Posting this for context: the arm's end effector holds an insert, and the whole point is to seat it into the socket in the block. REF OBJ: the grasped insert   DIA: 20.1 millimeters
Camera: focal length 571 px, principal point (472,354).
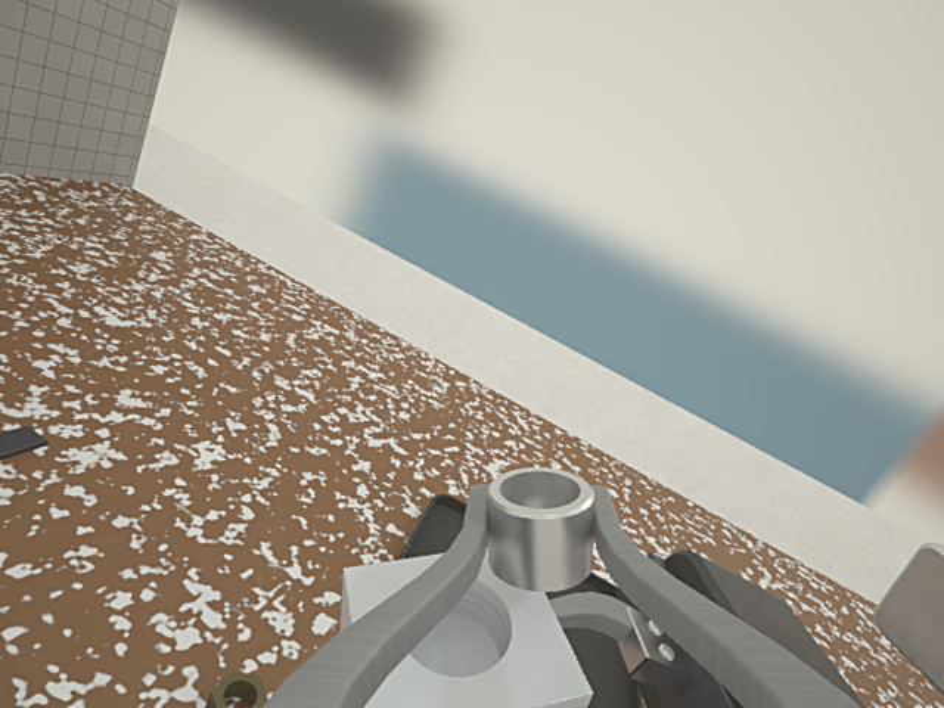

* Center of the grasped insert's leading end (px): (539,558)
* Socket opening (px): (455,621)
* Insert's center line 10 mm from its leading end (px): (539,511)
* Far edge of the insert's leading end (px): (546,531)
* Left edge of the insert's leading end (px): (488,554)
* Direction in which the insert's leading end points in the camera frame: [0.03, 0.97, 0.23]
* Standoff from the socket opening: 7.7 mm
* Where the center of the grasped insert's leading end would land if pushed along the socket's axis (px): (532,585)
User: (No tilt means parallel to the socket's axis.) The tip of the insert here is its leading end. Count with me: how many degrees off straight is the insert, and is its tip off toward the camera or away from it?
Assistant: 12.8 degrees, toward the camera.
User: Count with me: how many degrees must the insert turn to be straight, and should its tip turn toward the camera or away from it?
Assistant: 12.8 degrees, away from the camera.
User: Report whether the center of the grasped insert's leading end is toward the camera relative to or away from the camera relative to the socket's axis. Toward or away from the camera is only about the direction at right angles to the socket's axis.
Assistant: Away
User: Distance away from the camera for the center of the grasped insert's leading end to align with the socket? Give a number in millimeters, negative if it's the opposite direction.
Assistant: -12.9
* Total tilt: 18.2°
